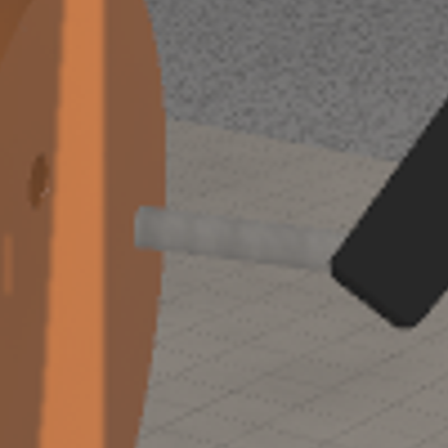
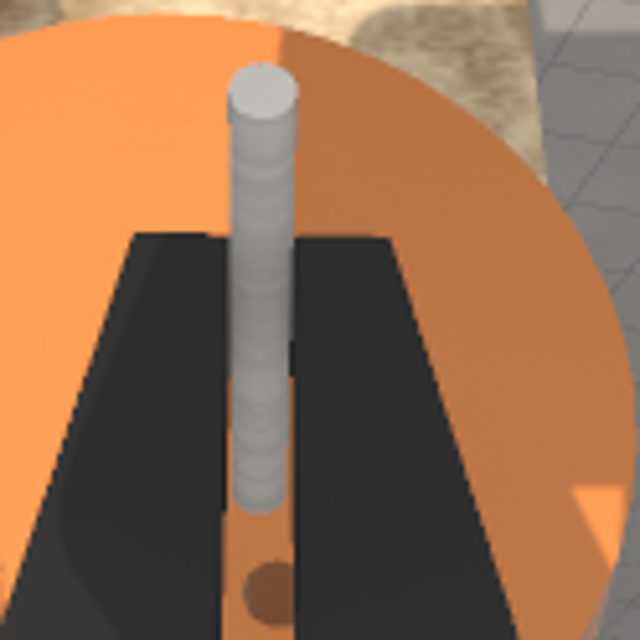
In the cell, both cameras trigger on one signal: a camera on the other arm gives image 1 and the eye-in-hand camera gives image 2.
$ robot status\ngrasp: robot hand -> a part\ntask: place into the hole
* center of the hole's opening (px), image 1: [38, 181]
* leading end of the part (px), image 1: [139, 226]
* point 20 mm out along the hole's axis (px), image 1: [221, 204]
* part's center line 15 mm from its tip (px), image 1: [277, 244]
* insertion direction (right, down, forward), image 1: [-0.96, -0.12, 0.25]
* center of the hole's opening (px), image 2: [278, 592]
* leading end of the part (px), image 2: [259, 489]
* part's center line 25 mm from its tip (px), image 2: [260, 333]
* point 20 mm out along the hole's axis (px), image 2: [281, 482]
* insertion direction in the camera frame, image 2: [0.04, 0.65, 0.75]
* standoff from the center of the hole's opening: 10.8 mm
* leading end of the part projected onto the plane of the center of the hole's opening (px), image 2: [258, 548]
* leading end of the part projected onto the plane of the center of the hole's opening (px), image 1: [42, 214]

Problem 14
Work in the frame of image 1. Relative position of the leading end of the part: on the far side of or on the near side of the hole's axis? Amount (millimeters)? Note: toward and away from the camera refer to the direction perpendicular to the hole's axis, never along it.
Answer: far side, 2.6 mm

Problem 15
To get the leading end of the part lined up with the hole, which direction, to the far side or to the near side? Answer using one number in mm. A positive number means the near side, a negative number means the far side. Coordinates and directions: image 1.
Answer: 2.6
